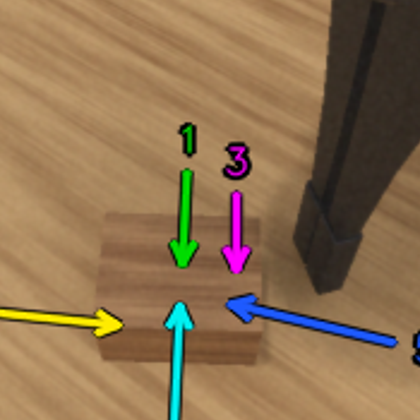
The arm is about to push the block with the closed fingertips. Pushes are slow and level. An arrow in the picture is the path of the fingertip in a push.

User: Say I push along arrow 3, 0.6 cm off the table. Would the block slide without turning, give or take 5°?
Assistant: No.
